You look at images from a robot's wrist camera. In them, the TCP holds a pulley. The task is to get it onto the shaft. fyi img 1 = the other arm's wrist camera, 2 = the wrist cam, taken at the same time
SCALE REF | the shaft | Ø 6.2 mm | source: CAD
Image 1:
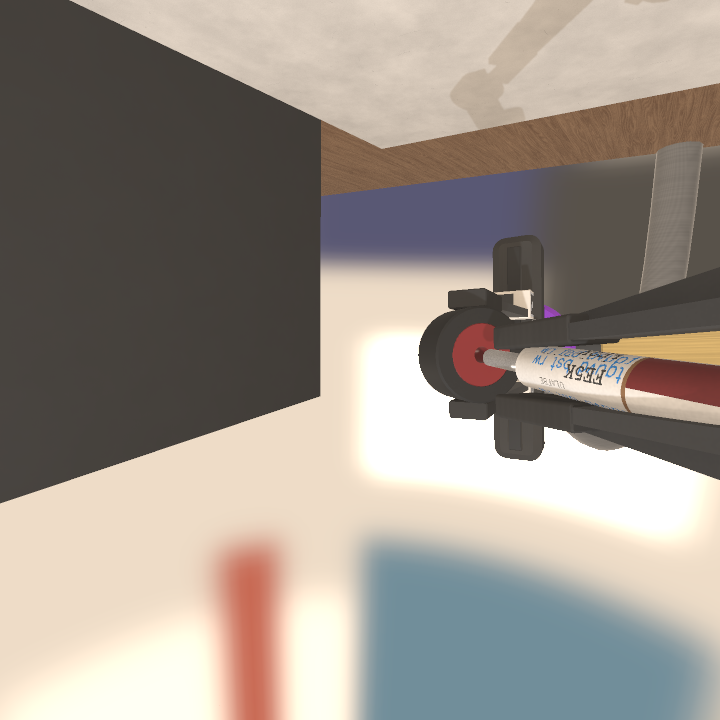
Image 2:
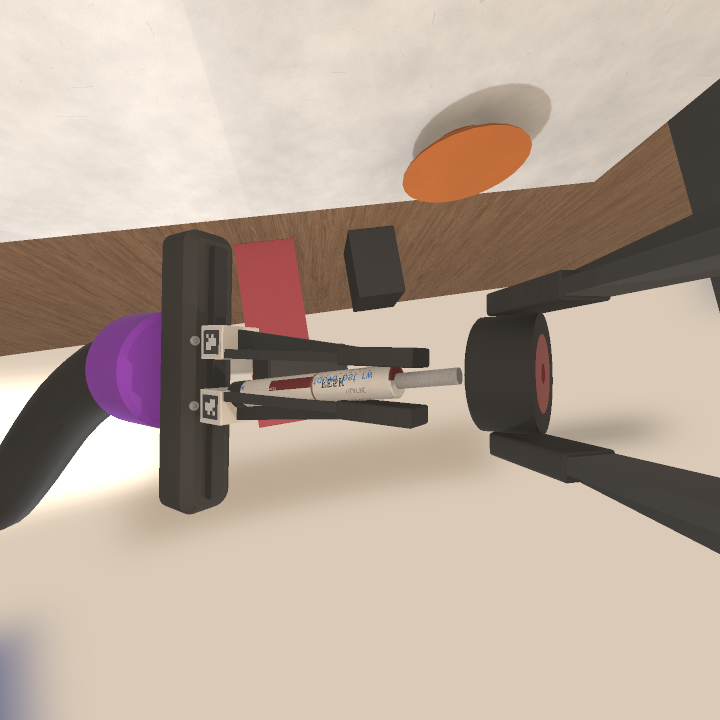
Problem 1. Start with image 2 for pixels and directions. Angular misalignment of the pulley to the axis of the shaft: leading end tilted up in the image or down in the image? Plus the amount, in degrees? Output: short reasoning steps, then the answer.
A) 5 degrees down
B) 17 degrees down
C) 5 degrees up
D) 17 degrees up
Leading end at x=482, y=373
10 mm back along its center line: x=513, y=373
If it were straight, that would be at x=513, y=371
The difference has a component of 2.5 px down in the image
At about 3.07 px/mm, that's 2.5 / 3.07 = 0.8 mm
Its back end leans asin(0.8 / 10) = 5° that way, so its leading end points up in the image
Final answer: C
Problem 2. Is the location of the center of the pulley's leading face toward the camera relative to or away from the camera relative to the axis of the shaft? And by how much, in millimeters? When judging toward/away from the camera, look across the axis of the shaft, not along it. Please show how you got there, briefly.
Image 2: leading end at x=482, y=373, shaft at x=459, y=375
Image 1: leading end at x=482, y=354, shaft at x=490, y=357
Let g be the gap along the axis, d the offset away from image 2's camera, and s the offset downward in image 2
s ≈ 0.0 mm
In image 2 it looks 7.6 mm out along the axis: 0.94 g + 0.34 d = 7.6
In image 1 it looks 3.2 mm out along the axis: 0.52 g + 0.84 d - 0.17 s = 3.2
Solving: g = 8.6 mm, d = -1.5 mm
Final answer: Toward, 1.5 mm
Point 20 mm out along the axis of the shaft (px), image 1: x=464, y=352
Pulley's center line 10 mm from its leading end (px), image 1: x=469, y=354
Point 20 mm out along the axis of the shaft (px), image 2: x=518, y=370
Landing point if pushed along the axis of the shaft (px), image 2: x=458, y=375
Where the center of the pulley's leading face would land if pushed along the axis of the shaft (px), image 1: x=494, y=357
